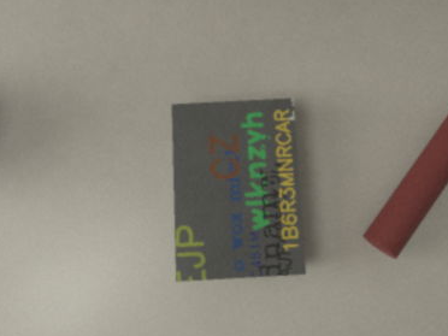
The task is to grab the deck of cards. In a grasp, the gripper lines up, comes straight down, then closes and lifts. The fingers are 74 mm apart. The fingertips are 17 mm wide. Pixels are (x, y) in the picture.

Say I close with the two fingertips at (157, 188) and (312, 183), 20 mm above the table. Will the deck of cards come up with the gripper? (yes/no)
no
